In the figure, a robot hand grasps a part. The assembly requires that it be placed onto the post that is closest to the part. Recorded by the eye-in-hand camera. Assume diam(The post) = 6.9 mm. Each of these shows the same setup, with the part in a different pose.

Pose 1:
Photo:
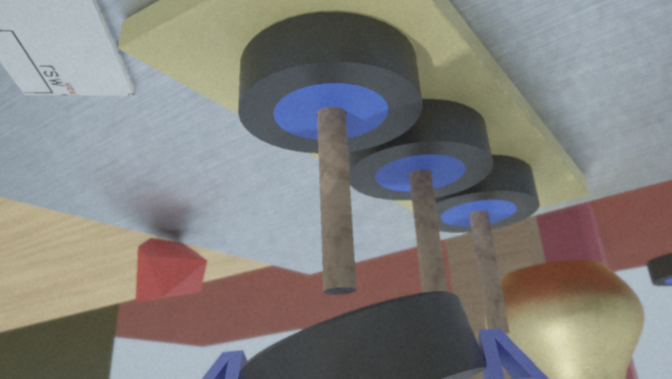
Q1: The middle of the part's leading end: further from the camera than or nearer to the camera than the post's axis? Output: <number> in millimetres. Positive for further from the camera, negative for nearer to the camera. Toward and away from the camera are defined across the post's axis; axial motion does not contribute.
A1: -3.5

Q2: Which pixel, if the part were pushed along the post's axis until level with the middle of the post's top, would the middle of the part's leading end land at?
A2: (349, 286)

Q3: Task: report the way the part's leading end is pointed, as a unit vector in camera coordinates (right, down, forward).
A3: [-0.32, -0.82, 0.47]

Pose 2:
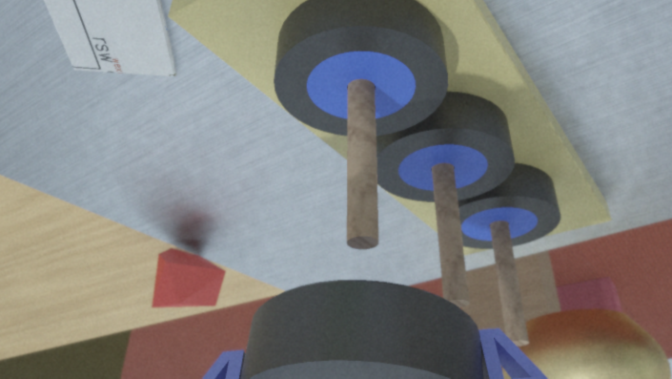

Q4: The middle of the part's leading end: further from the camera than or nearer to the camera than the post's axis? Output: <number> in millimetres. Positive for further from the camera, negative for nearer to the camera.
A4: 1.2

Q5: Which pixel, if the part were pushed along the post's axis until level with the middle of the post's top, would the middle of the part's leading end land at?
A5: (364, 245)

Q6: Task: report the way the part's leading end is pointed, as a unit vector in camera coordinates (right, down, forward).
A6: [0.05, -0.72, 0.69]

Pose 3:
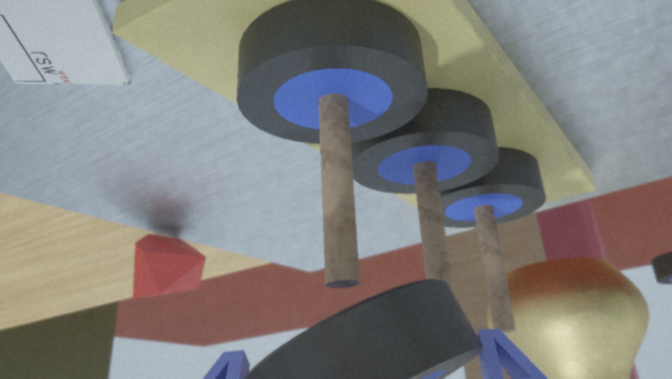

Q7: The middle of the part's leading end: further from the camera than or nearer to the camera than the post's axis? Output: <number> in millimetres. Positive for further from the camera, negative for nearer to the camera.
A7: 2.4

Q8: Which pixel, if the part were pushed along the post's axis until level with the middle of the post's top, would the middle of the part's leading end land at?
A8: (344, 286)

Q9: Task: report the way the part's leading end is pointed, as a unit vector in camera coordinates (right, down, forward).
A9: [-0.44, -0.77, 0.46]

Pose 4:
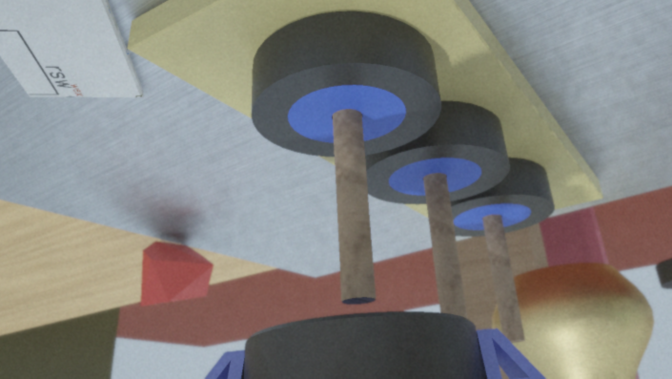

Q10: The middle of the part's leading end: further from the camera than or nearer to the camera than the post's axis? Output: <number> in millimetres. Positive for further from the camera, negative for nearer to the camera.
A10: 0.0

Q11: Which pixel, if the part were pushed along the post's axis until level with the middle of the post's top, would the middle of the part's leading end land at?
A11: (358, 300)

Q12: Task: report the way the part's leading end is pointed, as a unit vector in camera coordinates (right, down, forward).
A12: [-0.07, -0.88, 0.48]

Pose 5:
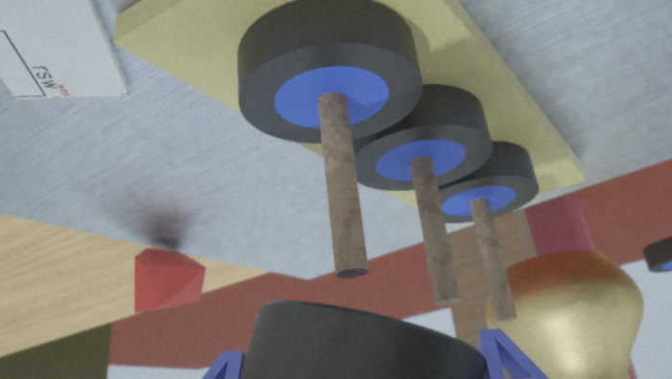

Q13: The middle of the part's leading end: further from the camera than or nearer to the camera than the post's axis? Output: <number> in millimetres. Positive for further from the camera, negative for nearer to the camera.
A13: -0.3

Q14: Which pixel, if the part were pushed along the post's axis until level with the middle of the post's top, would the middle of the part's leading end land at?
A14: (363, 271)

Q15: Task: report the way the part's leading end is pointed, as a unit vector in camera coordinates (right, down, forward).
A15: [0.21, -0.86, 0.47]

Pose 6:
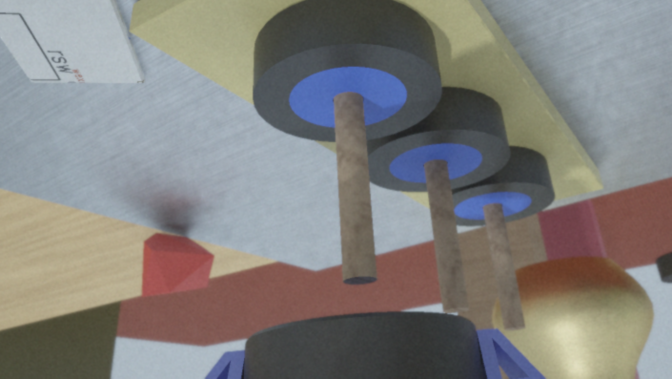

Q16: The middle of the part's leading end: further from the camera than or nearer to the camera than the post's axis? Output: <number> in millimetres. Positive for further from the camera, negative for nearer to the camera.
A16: 1.5

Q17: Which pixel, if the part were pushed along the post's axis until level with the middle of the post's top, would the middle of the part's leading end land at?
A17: (357, 282)

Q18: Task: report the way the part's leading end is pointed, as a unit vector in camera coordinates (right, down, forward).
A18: [-0.07, -0.88, 0.48]

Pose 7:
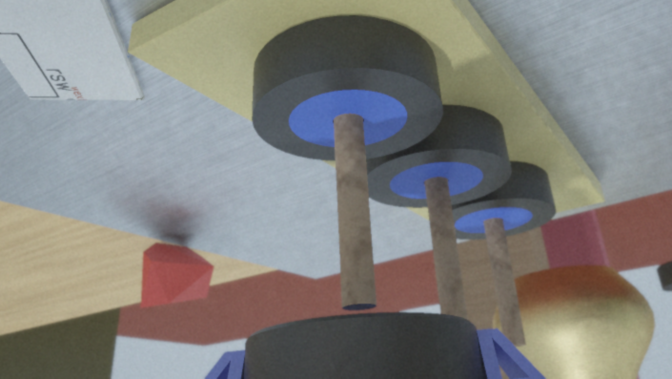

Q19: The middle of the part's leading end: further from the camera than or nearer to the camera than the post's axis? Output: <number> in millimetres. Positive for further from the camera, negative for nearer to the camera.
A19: 0.0

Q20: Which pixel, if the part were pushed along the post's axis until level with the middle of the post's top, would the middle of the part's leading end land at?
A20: (359, 307)

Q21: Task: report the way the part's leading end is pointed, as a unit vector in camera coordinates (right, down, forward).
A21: [-0.06, -0.88, 0.47]

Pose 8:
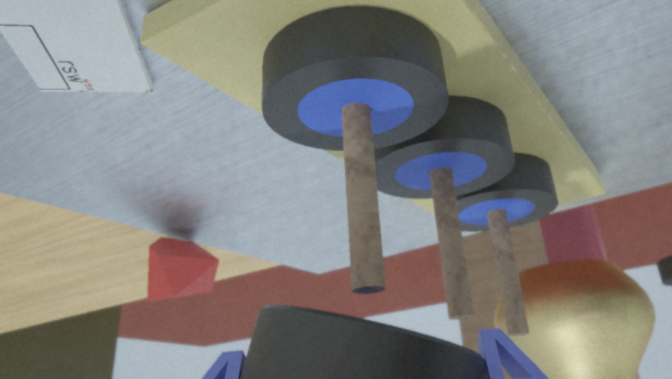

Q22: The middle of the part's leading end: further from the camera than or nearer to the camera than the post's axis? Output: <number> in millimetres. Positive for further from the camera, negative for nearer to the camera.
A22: -1.4

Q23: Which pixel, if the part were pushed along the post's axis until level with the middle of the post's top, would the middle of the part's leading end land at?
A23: (368, 288)

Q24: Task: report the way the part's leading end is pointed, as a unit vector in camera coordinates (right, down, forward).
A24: [0.21, -0.88, 0.42]
